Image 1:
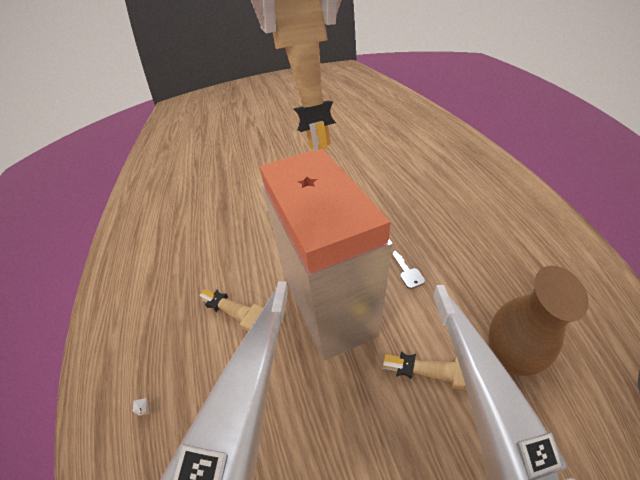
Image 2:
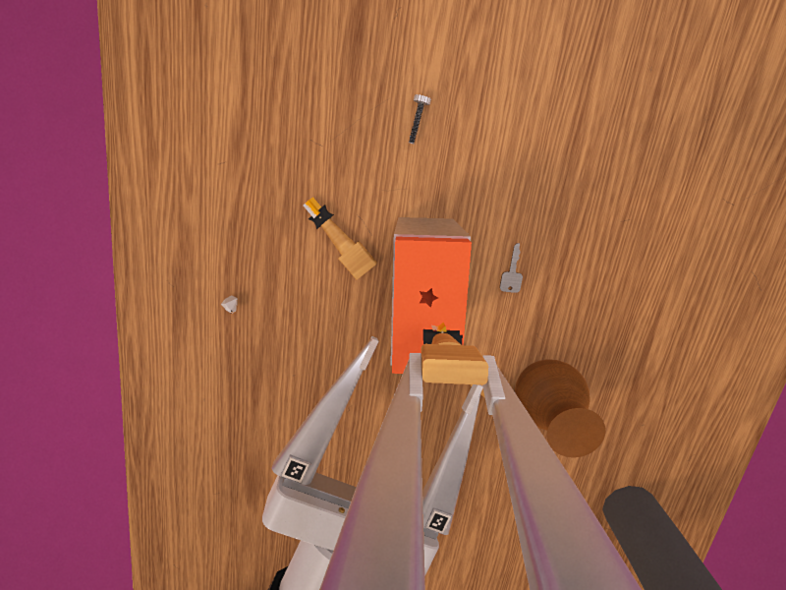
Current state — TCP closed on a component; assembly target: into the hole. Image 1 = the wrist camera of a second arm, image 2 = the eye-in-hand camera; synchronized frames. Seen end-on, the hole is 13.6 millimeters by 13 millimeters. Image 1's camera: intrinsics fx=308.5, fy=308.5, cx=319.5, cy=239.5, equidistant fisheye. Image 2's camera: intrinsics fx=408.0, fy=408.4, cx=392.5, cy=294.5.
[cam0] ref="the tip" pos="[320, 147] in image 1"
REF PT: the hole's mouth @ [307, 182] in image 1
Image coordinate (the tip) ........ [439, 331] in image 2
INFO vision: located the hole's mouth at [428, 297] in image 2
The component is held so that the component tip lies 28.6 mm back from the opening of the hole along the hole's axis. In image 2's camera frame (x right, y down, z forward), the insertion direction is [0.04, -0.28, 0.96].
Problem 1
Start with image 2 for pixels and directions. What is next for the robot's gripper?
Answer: Swing the component's rear end 11 degrees away from the camera, pivoting on its tip. Shift the component 0.0036 m left and 0.0131 m towards the camera. Then slide it straight in.
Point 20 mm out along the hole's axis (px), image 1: [303, 154]
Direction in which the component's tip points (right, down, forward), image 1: [0.16, 0.80, 0.57]
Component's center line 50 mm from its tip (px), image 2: [447, 351]
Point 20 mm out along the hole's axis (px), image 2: [429, 307]
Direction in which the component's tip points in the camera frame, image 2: [0.04, -0.10, 0.99]
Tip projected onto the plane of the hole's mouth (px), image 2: [436, 315]
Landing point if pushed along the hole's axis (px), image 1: [324, 189]
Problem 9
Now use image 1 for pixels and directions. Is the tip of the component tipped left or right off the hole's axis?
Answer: Right
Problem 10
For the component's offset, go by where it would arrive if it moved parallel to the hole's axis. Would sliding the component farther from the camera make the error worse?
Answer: No
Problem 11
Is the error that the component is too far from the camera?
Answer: No
